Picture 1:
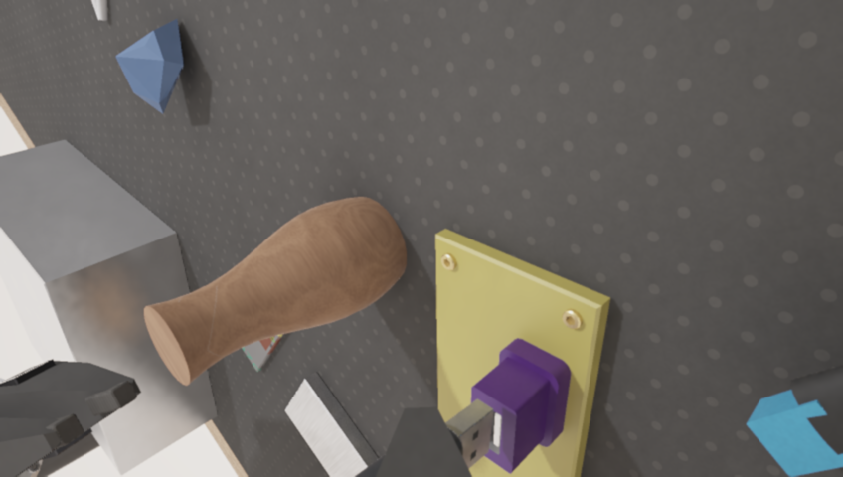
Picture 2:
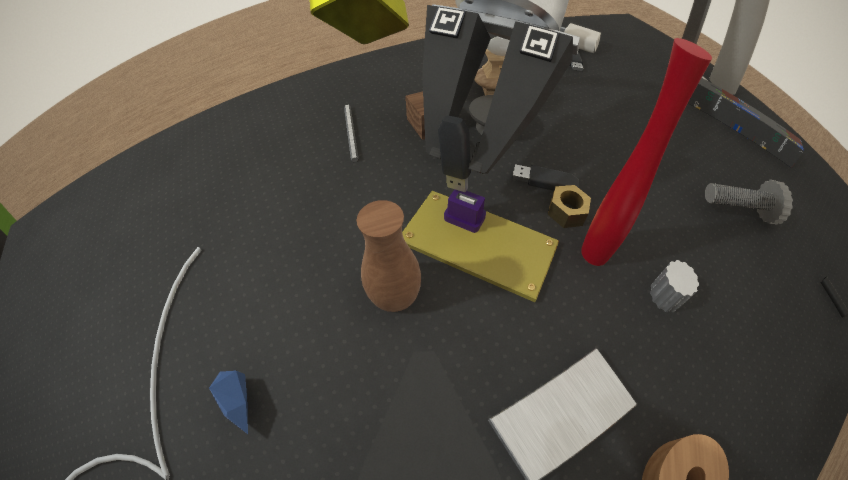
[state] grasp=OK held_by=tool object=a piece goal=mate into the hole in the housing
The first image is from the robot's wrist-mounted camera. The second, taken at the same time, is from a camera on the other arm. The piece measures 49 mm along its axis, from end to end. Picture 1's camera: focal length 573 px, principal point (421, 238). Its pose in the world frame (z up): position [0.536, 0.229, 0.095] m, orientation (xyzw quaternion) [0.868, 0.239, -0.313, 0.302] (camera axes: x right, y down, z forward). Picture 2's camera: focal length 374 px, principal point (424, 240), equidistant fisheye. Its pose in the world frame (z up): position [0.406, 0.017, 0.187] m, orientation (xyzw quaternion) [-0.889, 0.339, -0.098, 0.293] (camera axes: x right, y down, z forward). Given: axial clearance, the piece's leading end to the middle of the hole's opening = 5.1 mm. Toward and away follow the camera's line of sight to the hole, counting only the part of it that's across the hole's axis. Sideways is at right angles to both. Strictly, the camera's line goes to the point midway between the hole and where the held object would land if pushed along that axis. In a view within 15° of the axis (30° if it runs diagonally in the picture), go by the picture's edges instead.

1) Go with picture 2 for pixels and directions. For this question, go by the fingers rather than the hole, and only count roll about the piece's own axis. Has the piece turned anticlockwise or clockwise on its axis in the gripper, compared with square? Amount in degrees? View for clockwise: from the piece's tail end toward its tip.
0.0°
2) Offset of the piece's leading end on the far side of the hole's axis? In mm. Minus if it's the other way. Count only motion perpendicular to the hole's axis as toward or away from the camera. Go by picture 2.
+4
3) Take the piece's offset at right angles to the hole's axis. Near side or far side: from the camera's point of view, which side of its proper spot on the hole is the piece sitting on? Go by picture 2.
Far side
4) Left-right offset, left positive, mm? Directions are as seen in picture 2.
6 mm
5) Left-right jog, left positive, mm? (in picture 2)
-6 mm
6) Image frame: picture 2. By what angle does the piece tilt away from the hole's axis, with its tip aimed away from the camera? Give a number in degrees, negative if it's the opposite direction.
-1.6
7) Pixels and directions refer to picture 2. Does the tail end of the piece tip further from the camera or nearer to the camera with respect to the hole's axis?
Further
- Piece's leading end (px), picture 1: (483, 425)
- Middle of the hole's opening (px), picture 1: (491, 430)
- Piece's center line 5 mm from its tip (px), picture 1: (468, 437)
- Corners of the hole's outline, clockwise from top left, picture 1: (483, 405), (501, 416), (499, 455), (482, 443)
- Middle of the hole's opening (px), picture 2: (466, 198)
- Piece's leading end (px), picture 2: (457, 187)
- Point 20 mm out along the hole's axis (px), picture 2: (468, 174)
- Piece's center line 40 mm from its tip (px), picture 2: (453, 133)
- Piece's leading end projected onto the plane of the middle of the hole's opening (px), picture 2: (457, 193)
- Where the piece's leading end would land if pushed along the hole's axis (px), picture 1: (497, 411)
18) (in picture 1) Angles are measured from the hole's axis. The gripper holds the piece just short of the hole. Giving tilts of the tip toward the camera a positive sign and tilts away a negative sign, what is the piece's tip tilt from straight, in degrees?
-4.7°
